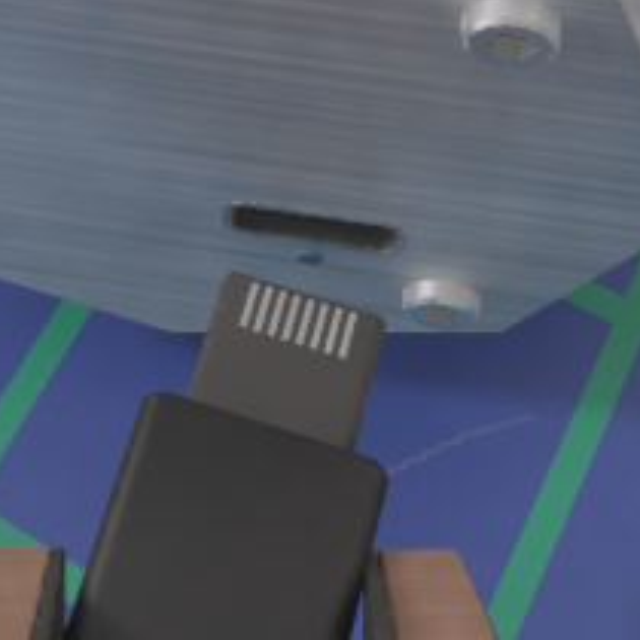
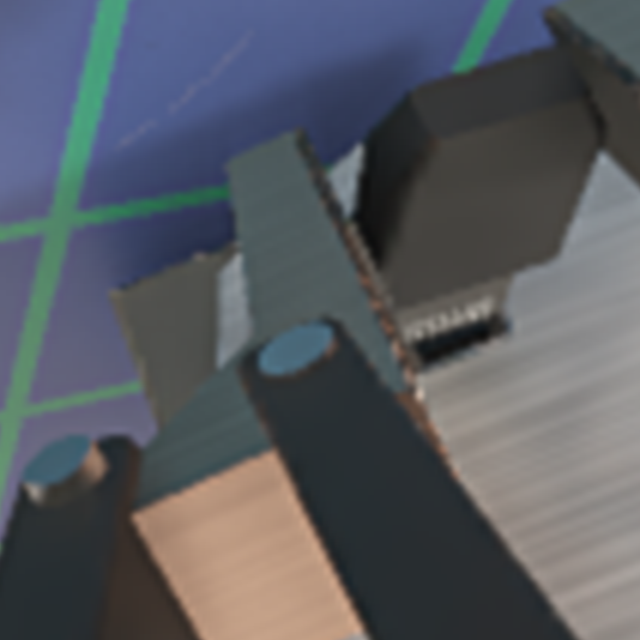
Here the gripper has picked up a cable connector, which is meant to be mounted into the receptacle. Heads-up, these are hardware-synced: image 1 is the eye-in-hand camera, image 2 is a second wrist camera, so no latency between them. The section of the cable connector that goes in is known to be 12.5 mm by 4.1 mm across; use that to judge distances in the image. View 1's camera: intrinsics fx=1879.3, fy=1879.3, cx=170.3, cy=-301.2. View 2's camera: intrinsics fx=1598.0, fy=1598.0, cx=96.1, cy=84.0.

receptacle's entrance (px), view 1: [313, 228]
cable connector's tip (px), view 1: [305, 302]
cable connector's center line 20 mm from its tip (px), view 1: [228, 570]
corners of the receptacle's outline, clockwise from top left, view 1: [230, 203], [399, 228], [395, 252], [230, 228]
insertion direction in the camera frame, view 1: [0.16, -0.76, 0.63]
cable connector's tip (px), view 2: [435, 312]
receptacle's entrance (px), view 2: [436, 338]
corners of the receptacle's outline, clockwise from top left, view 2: [363, 342], [489, 292], [511, 333], [382, 384]
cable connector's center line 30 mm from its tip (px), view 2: [486, 131]
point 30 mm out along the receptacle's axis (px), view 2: [430, 186]
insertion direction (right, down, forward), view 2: [0.19, 0.53, 0.83]
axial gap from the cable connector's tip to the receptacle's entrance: 6 mm
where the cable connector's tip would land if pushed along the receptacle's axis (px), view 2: [436, 338]
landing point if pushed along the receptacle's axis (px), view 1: [314, 228]

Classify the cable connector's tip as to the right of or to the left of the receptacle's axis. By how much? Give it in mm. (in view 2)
0 mm

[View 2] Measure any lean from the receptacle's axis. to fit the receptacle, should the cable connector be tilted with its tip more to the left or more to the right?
right

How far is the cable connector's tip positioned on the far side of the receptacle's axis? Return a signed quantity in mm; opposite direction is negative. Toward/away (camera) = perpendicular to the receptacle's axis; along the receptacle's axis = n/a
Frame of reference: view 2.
0

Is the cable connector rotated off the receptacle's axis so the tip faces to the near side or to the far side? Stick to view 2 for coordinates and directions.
near side

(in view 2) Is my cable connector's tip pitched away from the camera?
No.

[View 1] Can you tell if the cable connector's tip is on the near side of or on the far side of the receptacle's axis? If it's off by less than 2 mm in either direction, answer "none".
none

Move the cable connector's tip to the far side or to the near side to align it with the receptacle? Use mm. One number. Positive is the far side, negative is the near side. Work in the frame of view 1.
0
